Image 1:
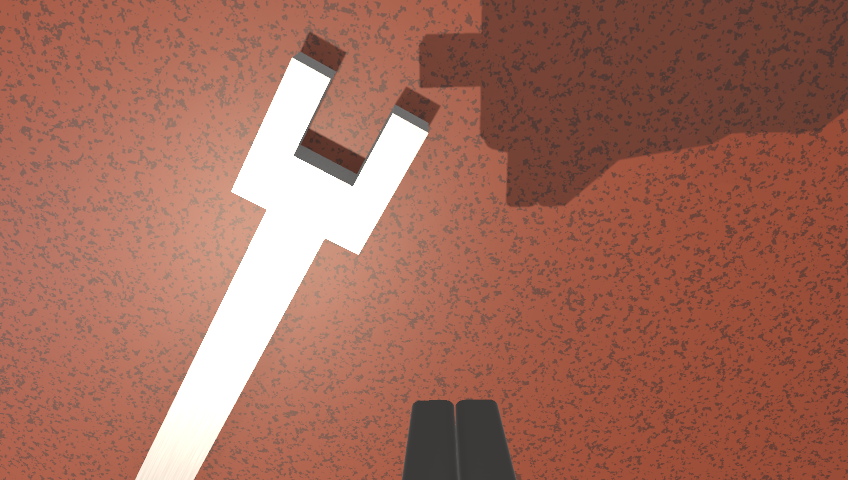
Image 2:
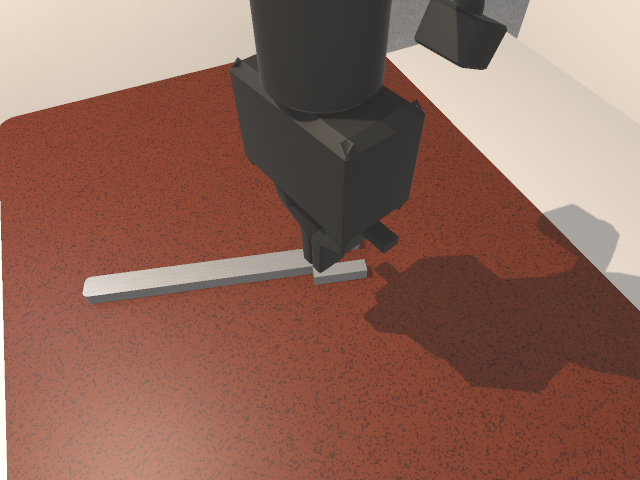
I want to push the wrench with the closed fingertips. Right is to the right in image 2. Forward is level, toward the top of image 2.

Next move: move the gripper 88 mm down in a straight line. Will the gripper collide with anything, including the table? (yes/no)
yes
